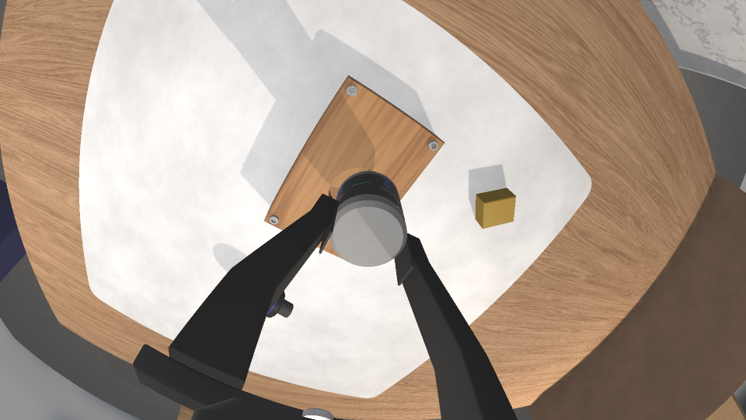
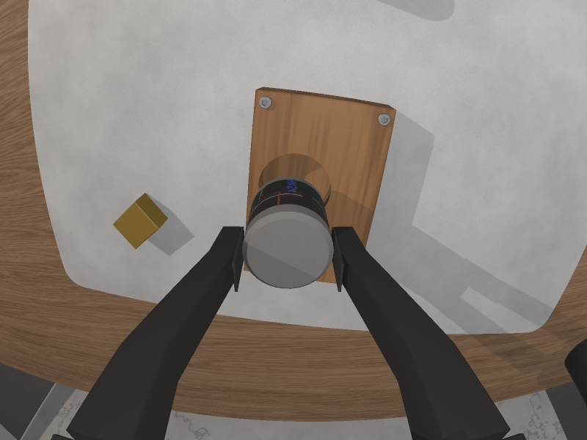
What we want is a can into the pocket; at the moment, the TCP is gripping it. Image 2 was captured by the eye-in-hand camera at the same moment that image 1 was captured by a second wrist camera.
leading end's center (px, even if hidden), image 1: (368, 198)
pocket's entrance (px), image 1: (358, 196)
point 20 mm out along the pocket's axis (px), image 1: (360, 212)
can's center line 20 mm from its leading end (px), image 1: (368, 215)
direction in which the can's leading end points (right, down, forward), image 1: [-0.02, -0.45, 0.89]
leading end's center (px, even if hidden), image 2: (287, 209)
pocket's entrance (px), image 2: (294, 188)
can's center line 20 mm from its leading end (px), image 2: (287, 228)
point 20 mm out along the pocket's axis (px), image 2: (291, 204)
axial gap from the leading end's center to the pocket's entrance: 12.4 mm
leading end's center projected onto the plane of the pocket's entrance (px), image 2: (290, 199)
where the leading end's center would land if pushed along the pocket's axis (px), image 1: (366, 189)

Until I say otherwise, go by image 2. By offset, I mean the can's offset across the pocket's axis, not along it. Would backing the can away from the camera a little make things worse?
Yes

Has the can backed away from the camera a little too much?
Yes

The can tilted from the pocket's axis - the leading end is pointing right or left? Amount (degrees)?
left, 5 degrees

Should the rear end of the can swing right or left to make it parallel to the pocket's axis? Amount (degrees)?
left, 5 degrees

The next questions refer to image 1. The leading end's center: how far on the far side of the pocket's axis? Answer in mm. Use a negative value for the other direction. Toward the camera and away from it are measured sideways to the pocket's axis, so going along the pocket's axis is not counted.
-3.6

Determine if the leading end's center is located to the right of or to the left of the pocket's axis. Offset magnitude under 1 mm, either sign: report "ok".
right

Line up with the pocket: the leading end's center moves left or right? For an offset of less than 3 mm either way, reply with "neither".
left
